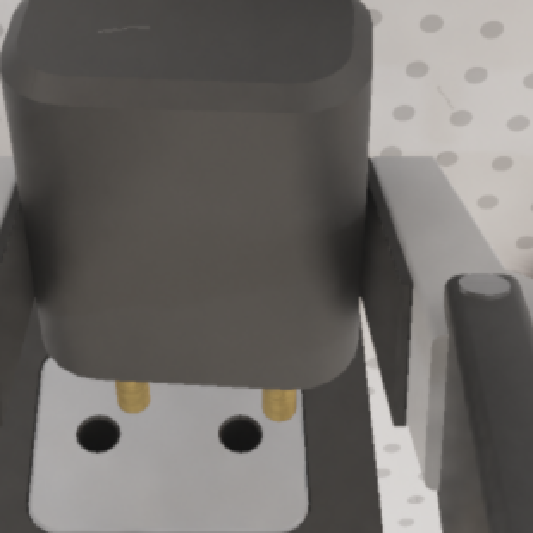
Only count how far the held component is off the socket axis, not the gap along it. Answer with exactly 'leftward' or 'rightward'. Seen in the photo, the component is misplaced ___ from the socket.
rightward
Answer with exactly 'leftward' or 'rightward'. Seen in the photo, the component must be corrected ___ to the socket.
leftward
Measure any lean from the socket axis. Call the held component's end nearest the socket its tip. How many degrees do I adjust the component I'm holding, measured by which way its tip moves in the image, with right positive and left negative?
-2°
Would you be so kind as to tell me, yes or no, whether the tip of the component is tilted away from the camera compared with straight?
No
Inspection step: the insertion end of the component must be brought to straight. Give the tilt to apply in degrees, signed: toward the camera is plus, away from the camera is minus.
-3°
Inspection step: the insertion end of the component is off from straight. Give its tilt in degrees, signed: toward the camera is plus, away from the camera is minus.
3°
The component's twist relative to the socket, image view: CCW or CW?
CW
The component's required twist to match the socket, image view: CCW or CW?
CCW
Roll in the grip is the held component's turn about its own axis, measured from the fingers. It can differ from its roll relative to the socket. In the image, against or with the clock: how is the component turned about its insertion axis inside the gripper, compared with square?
with the clock
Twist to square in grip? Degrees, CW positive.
-5°
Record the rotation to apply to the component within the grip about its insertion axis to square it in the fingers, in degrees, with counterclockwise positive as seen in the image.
+5°
